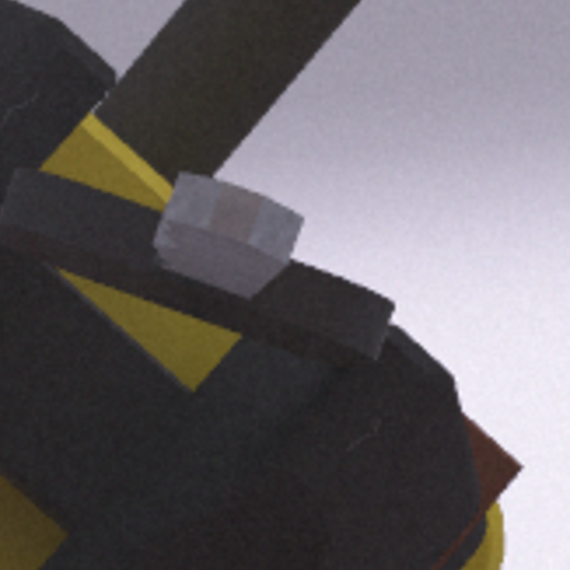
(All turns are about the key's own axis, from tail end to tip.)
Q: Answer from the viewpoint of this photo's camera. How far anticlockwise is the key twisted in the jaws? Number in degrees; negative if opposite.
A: 22
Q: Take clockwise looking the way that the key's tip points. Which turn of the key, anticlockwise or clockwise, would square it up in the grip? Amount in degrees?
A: 22 deg anticlockwise
